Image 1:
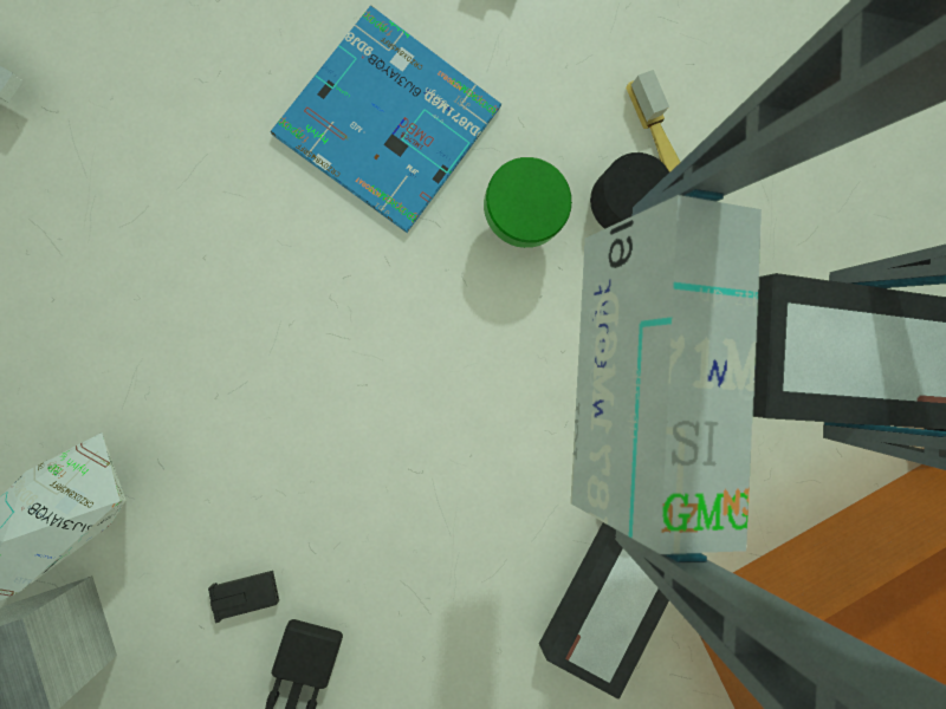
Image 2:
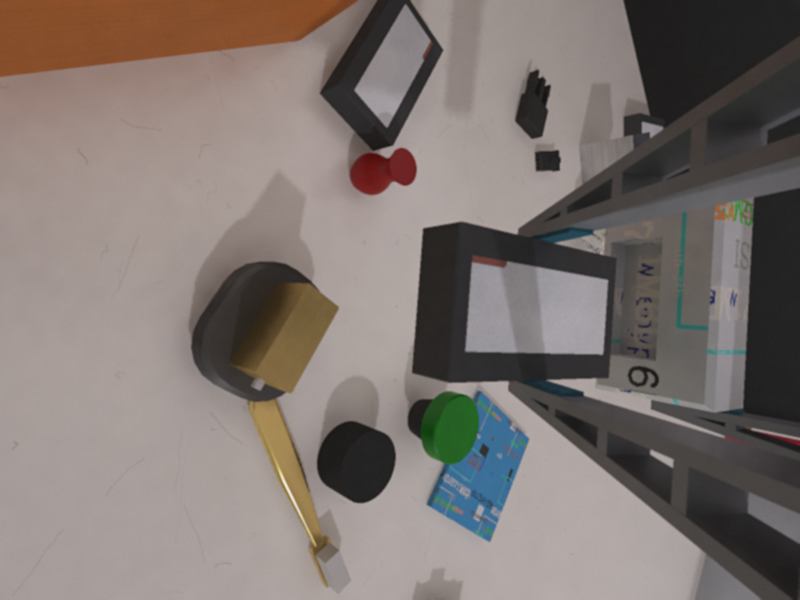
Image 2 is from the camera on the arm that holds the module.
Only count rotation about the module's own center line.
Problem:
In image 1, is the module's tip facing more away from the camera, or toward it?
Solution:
Toward

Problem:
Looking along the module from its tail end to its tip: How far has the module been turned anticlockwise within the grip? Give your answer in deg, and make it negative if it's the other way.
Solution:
0
